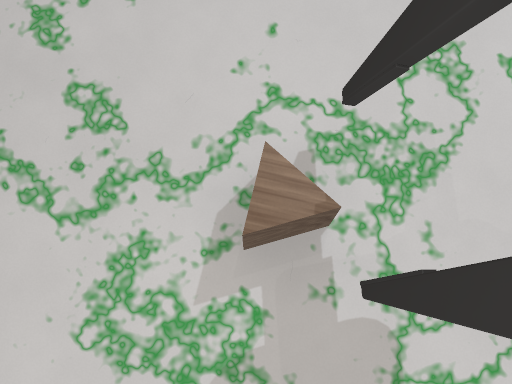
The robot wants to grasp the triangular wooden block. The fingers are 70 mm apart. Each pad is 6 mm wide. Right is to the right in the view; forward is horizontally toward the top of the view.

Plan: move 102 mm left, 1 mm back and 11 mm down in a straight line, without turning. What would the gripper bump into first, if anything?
Nothing
